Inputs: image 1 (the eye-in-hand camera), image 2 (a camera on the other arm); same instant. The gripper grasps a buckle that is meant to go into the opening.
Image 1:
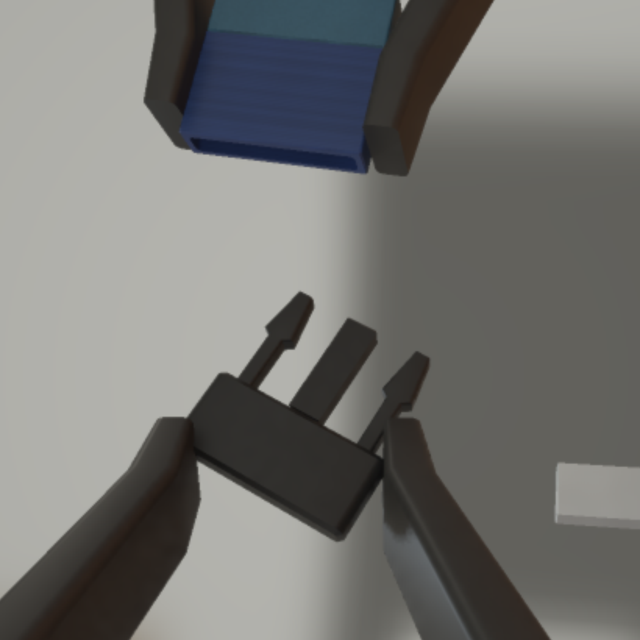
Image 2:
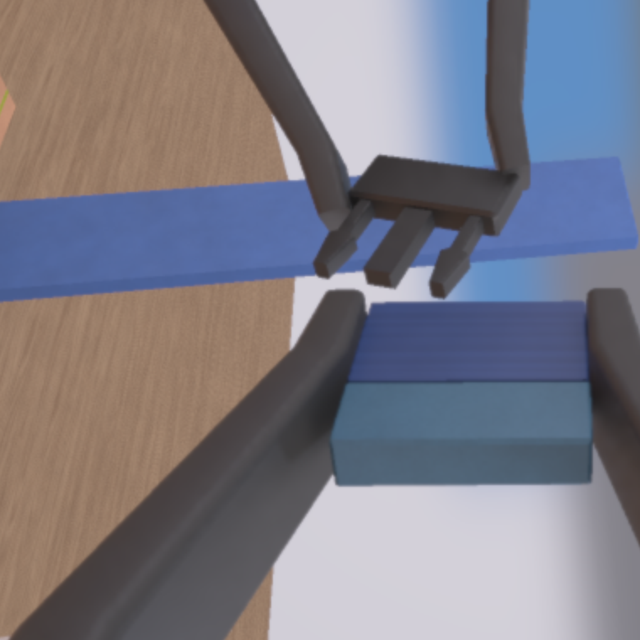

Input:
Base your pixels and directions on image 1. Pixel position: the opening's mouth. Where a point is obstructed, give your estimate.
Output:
(273,153)
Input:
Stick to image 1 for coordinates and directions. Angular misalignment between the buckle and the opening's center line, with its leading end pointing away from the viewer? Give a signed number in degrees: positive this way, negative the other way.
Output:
6
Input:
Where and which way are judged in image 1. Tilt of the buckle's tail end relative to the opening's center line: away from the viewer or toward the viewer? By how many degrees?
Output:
Toward, 6°
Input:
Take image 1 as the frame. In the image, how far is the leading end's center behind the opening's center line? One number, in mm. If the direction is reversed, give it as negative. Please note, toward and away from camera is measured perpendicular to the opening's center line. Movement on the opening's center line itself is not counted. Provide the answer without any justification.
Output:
2.8
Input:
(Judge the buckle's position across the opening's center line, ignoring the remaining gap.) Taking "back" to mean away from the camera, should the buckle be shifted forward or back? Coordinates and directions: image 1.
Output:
forward
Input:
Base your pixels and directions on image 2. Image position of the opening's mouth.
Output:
(479,321)
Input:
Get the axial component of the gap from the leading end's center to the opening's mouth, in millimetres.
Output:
32.4 mm
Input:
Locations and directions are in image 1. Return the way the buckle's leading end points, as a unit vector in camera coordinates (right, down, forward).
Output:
[0.51, -0.79, 0.35]
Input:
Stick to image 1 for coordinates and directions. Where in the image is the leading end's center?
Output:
(363,328)
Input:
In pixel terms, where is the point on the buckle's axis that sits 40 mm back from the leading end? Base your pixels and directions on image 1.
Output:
(259,485)
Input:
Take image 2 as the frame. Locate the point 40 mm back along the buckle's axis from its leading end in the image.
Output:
(447,177)
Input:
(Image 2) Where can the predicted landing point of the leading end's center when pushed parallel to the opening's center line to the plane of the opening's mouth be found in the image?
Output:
(352,366)
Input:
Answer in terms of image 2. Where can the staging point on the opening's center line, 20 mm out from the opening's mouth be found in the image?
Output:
(485,268)
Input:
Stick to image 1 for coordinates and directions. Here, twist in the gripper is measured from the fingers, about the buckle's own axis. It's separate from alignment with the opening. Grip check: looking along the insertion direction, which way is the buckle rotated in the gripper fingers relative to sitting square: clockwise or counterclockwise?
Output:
Counterclockwise
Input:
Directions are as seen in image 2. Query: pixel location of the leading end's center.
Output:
(378,280)
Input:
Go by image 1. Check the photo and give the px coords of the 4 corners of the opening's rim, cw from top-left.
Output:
(188,137), (354,157), (358,170), (197,150)
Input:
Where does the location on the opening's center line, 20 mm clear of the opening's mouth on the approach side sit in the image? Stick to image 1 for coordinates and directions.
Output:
(251,239)
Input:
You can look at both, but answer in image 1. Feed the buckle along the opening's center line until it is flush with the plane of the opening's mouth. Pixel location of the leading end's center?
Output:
(393,189)
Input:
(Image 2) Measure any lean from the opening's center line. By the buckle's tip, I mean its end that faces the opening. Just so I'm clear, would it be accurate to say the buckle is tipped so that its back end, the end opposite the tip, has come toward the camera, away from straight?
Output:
Yes
